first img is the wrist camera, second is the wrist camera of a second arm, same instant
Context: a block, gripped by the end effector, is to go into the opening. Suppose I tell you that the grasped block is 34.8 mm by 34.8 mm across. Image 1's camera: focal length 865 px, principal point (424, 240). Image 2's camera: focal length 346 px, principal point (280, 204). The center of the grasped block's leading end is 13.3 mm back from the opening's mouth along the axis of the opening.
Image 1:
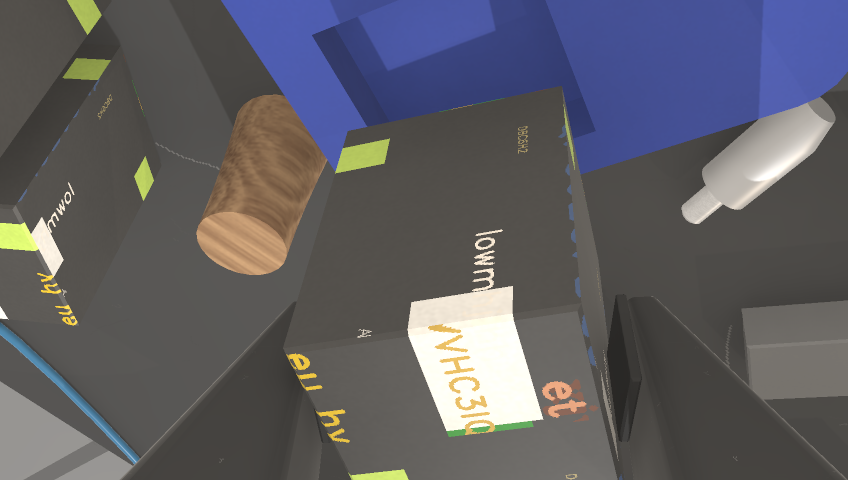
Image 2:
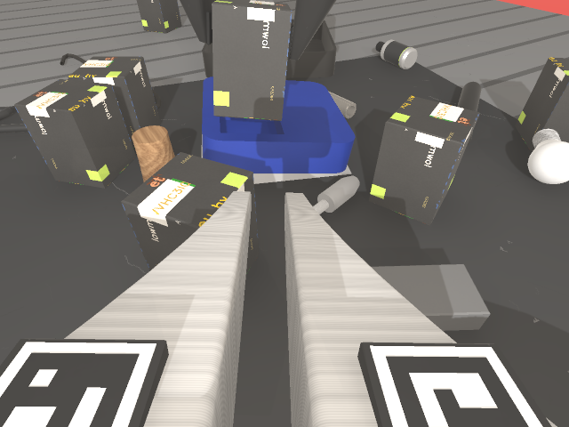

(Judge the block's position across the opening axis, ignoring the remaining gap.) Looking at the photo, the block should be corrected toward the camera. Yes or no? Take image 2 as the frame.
No
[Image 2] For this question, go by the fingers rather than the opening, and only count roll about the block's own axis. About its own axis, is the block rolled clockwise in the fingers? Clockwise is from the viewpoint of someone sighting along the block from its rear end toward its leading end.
no
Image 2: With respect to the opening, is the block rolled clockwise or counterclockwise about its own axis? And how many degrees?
8° clockwise
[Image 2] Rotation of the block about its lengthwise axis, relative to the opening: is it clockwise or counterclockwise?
clockwise
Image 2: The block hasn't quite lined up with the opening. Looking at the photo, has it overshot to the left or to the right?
It has overshot to the left.
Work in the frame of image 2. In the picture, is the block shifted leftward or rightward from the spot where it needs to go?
It's shifted leftward.
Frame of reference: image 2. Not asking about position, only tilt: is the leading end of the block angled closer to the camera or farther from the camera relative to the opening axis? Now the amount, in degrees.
7° closer
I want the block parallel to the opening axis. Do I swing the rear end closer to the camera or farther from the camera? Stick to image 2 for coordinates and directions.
closer
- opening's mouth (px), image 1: (459, 85)
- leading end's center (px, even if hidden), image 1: (478, 195)
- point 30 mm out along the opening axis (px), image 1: (460, 202)
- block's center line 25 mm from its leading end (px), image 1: (472, 293)
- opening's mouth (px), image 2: (250, 118)
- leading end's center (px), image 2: (249, 107)
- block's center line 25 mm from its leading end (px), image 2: (251, 60)
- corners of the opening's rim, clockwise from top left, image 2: (218, 103), (275, 106), (284, 134), (220, 132)
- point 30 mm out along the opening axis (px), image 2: (253, 68)
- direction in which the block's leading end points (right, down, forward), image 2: [-0.09, 0.83, 0.55]
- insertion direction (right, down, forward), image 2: [-0.11, 0.75, 0.65]
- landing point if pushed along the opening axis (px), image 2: (248, 129)
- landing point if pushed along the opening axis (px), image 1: (476, 147)
